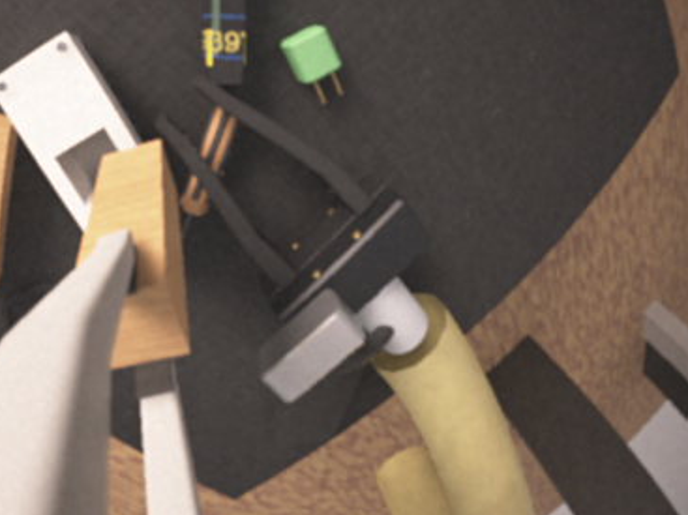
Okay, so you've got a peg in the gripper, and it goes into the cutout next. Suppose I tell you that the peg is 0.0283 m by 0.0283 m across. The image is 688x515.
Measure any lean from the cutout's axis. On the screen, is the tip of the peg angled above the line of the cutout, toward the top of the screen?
Yes
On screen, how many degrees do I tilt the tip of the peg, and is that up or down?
12°, down
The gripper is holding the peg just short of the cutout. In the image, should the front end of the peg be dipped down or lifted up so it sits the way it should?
down
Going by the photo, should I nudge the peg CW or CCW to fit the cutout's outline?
Nudge it 13° CCW.
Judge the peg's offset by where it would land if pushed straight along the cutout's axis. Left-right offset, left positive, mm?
-23 mm
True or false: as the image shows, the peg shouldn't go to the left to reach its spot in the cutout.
False
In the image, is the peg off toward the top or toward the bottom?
Bottom
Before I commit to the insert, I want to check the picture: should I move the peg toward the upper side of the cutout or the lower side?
Move it toward the upper side in the picture.
